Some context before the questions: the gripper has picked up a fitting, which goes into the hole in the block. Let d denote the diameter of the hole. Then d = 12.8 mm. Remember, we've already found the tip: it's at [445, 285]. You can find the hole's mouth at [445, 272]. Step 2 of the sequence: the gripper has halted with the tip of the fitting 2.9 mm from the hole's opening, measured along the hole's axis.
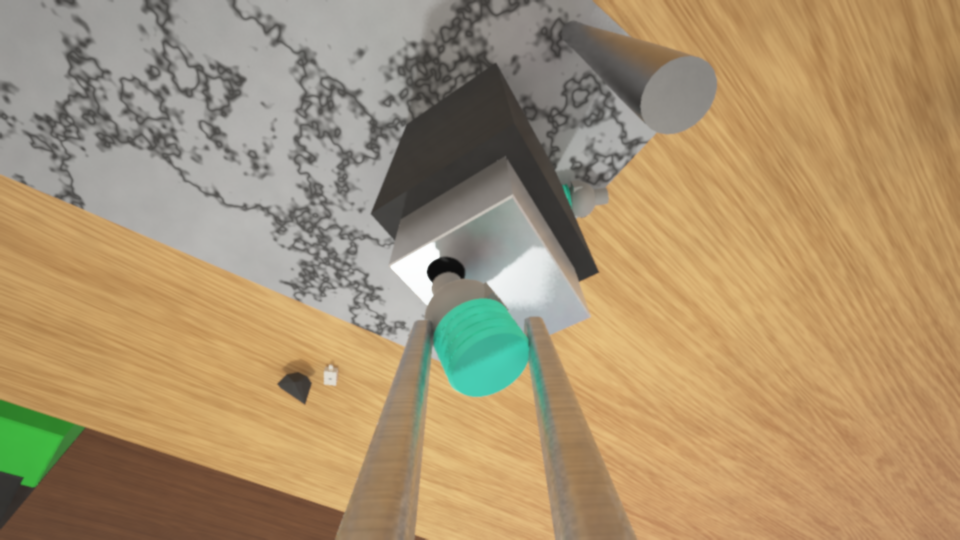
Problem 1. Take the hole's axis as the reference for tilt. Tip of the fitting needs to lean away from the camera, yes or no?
No
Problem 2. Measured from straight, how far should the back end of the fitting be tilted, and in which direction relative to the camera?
6°, away from the camera
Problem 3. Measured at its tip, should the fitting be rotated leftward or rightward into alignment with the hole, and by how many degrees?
Rightward, 20°
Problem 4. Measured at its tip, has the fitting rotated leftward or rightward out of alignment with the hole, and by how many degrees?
Leftward, 20°
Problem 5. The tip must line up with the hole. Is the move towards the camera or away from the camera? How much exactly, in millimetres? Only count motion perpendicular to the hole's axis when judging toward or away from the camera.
Towards, 3.4 mm
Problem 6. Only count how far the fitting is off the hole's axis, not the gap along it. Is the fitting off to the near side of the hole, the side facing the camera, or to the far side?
far
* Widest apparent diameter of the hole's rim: 36 px
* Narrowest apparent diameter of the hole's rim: 29 px
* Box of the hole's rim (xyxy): [427, 258, 463, 286]
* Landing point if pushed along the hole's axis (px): [446, 280]
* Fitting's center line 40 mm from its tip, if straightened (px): [439, 377]
